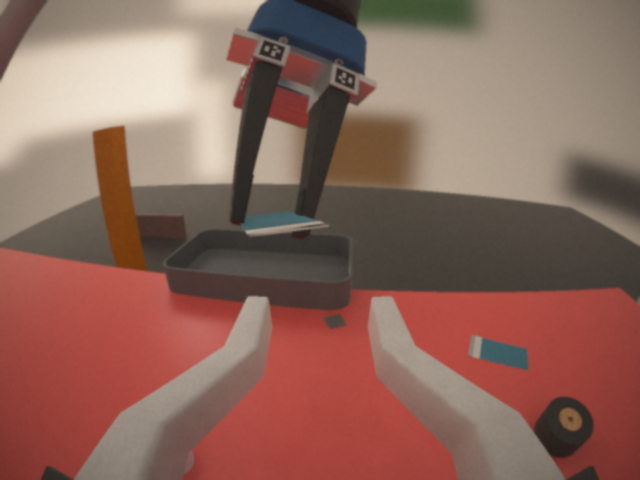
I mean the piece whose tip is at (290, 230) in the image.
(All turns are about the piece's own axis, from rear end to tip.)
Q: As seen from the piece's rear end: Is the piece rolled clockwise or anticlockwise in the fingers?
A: Clockwise

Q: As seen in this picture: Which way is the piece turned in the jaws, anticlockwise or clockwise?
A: Anticlockwise

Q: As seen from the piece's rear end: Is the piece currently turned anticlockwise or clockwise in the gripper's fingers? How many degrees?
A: 19.9° clockwise
